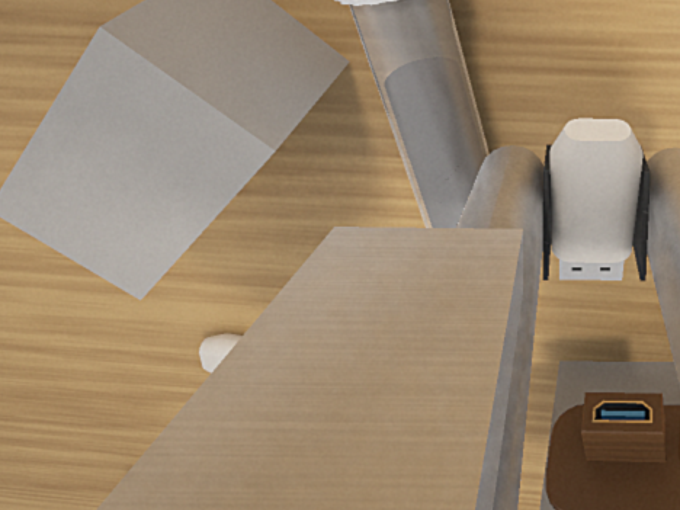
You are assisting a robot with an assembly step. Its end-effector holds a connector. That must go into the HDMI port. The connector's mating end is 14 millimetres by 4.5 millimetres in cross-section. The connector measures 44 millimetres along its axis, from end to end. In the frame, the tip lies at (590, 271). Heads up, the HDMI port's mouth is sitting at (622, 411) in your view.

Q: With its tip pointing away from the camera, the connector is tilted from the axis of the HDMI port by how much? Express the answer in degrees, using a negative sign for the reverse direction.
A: 10.6
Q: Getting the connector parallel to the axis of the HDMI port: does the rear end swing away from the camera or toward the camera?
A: Away
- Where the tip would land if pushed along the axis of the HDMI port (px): (611, 412)
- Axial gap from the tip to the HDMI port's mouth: 0.051 m
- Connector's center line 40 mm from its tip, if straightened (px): (567, 123)
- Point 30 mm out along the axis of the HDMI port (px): (611, 334)
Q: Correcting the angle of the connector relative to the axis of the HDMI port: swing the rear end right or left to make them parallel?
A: Left
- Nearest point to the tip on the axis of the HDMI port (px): (603, 270)
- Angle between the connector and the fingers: 62.5°
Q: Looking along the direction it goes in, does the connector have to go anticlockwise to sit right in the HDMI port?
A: No
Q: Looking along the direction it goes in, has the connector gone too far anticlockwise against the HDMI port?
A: Yes
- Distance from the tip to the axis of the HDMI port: 0.003 m
